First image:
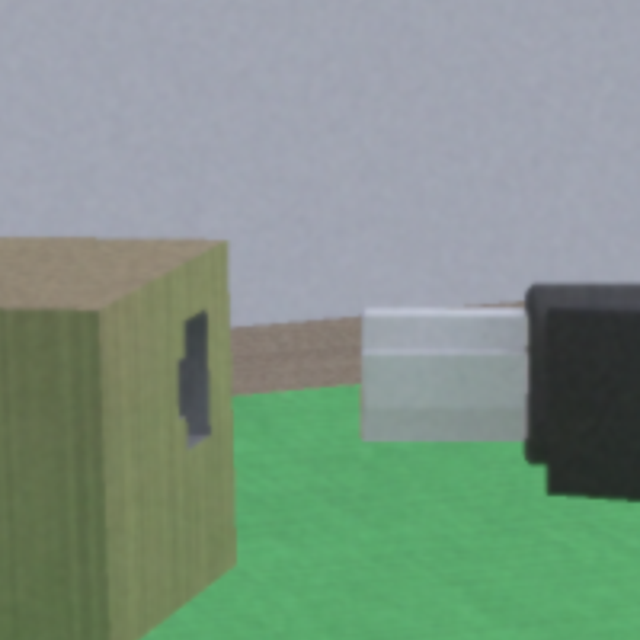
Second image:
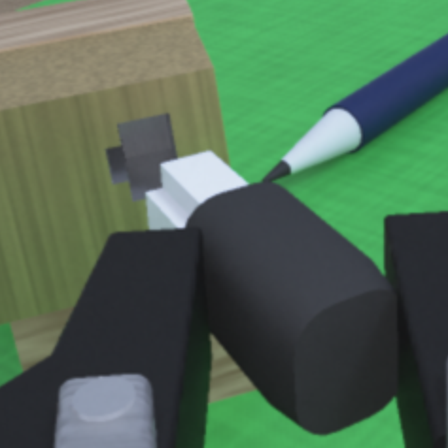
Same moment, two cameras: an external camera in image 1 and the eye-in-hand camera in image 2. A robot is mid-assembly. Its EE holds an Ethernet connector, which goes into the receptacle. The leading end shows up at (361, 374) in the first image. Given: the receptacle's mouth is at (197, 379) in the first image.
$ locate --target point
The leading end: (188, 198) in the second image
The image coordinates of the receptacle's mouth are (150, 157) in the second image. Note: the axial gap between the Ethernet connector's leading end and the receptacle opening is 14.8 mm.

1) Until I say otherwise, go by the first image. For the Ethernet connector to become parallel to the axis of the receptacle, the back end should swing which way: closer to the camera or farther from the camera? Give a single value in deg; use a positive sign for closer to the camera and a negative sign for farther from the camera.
+15.4
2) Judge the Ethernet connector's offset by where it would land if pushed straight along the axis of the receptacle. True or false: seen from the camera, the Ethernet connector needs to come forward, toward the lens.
True
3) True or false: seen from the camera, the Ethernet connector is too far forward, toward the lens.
False
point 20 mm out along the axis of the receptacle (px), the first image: (406, 384)
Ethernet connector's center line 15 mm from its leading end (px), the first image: (525, 374)
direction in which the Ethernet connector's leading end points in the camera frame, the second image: [-0.54, -0.26, 0.80]
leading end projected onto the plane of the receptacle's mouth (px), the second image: (174, 151)
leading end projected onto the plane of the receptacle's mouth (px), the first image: (208, 370)
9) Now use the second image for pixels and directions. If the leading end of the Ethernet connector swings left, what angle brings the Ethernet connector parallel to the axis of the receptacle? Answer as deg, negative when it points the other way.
-15.2
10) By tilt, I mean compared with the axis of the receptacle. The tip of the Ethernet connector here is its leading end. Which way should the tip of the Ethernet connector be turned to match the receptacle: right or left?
Right
